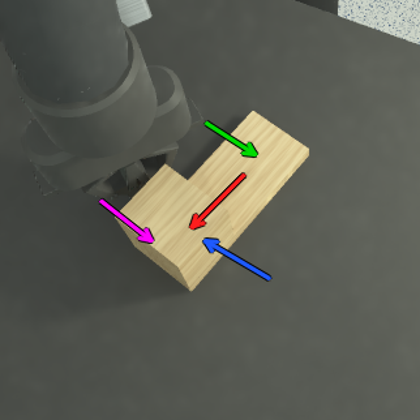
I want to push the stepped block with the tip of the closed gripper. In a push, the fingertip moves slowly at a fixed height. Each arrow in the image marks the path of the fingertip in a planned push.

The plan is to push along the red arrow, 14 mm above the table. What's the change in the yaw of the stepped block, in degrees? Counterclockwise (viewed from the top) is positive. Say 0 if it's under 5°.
0
